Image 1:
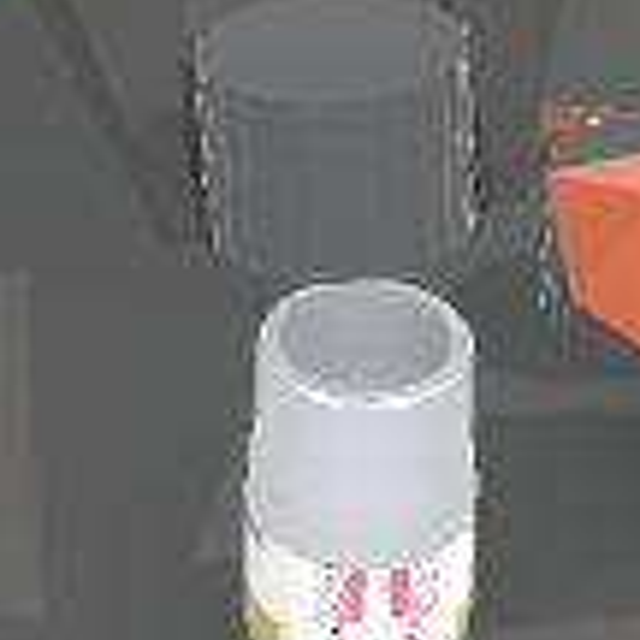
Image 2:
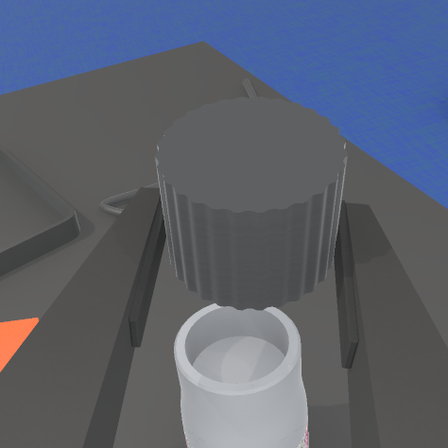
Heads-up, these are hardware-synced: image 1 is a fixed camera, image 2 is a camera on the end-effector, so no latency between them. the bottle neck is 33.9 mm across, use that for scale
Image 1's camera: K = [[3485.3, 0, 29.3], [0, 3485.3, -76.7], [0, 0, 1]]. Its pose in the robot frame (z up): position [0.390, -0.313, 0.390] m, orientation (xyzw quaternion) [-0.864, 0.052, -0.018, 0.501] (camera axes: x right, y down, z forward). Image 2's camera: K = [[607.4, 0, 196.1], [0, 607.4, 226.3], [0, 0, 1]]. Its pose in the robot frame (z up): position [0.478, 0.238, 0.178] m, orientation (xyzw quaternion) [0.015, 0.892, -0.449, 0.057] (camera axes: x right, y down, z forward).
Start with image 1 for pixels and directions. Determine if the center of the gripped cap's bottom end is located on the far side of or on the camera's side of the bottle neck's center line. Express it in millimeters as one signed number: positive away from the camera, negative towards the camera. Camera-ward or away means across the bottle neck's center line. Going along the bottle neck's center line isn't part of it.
-7.2
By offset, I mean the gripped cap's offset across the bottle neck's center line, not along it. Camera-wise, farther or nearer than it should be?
Nearer
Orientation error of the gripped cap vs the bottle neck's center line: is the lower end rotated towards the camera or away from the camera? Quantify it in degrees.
towards, 7 degrees
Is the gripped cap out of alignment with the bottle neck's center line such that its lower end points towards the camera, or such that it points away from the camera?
towards
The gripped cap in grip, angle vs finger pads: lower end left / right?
left
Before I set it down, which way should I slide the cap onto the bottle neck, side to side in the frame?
Right
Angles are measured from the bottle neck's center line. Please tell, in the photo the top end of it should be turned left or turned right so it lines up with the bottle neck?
right
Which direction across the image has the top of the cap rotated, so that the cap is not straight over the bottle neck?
Left
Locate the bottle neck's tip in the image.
(366, 338)
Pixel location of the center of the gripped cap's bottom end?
(340, 220)
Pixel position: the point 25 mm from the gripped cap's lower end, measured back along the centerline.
(332, 72)
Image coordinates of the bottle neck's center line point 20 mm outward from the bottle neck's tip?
(369, 234)
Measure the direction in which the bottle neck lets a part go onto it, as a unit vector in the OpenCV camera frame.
[0.02, 0.87, 0.50]
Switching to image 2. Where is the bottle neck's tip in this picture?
(236, 341)
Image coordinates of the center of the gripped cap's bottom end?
(250, 245)
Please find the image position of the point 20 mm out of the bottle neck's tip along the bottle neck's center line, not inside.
(230, 286)
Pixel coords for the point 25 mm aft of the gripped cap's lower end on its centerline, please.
(250, 165)
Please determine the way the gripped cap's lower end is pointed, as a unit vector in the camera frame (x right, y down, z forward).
[0.07, 0.72, 0.69]
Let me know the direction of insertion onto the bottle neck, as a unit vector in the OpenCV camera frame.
[0.12, 0.80, 0.59]
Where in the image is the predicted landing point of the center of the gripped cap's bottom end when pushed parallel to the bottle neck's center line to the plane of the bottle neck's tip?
(257, 323)
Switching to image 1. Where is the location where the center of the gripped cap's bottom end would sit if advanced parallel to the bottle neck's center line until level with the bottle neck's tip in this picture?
(336, 364)
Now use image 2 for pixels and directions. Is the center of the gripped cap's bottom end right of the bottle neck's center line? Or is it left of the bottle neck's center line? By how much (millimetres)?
right, 6.0 mm
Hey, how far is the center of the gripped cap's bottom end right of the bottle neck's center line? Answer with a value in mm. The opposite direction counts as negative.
+6.0
